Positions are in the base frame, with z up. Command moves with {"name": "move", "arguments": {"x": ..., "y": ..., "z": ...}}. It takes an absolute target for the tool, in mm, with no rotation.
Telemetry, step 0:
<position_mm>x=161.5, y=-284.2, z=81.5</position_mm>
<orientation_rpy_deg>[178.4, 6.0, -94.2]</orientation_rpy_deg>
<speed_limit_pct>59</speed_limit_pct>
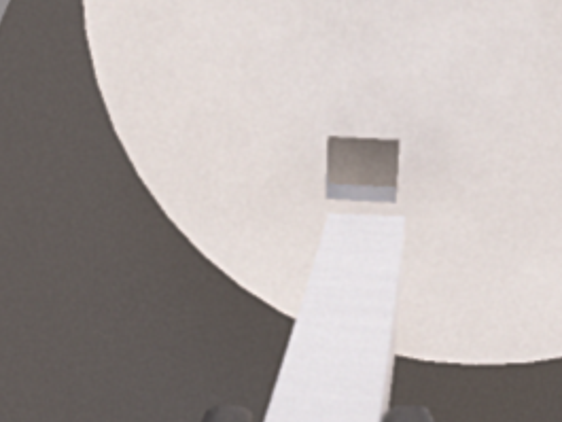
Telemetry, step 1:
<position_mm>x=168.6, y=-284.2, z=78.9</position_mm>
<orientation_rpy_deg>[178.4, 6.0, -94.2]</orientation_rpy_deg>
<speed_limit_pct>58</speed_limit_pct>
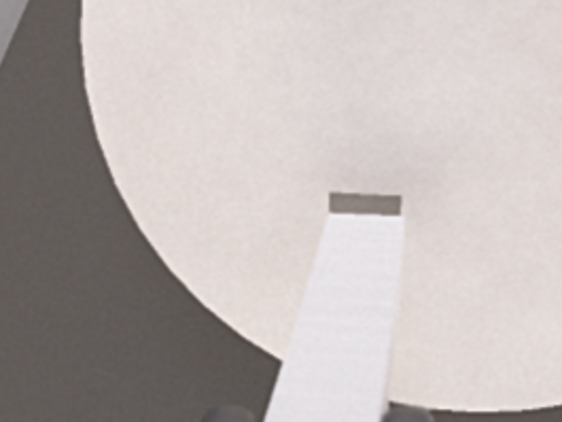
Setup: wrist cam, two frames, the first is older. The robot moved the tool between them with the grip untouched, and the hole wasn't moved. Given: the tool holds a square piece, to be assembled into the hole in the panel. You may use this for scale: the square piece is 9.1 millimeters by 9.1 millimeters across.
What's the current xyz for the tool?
x=168.6, y=-284.2, z=78.9
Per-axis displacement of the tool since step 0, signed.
x=7.1, y=0.0, z=-2.6
